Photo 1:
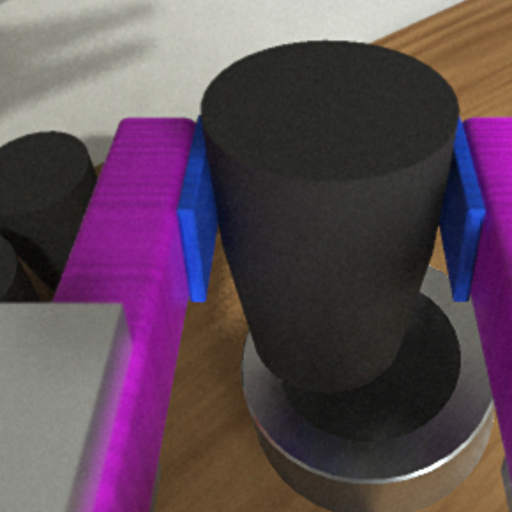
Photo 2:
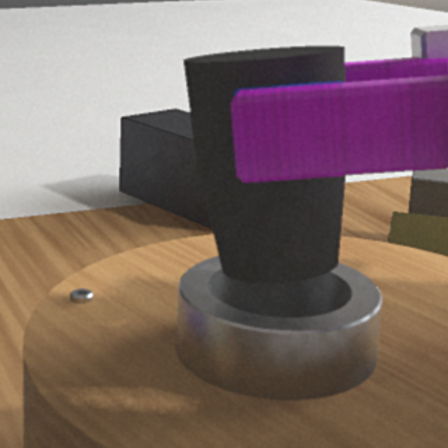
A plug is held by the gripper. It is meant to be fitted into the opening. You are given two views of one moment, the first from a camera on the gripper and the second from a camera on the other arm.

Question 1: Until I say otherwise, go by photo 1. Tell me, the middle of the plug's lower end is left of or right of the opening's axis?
left
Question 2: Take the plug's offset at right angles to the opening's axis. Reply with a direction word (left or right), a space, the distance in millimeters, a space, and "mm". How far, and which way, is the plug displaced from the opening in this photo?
left 5.5 mm
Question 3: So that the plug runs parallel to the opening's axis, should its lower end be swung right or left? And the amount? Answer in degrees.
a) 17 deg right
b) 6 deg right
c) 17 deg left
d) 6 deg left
b
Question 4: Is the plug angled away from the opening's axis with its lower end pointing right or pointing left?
left
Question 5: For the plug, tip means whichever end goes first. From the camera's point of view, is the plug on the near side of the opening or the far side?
The far side.
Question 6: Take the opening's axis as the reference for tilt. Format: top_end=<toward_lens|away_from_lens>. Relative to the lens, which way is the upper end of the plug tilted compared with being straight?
top_end=away_from_lens
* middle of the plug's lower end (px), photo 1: (327, 330)
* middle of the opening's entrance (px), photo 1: (368, 353)
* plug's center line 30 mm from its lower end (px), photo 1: (328, 161)
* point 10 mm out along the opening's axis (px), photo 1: (364, 315)
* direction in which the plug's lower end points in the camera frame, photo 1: [0.00, 0.79, 0.62]
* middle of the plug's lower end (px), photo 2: (280, 265)
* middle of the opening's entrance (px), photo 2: (280, 286)
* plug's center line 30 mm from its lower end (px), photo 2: (267, 100)
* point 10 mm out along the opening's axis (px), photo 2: (283, 236)
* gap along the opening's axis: 6.5 mm
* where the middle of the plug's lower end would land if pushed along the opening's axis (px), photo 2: (278, 298)
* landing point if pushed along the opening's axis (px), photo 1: (330, 353)
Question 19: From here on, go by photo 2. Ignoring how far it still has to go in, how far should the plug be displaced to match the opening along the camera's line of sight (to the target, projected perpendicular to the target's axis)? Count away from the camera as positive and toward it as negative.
+5.5 mm
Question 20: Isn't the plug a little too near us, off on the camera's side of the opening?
Yes
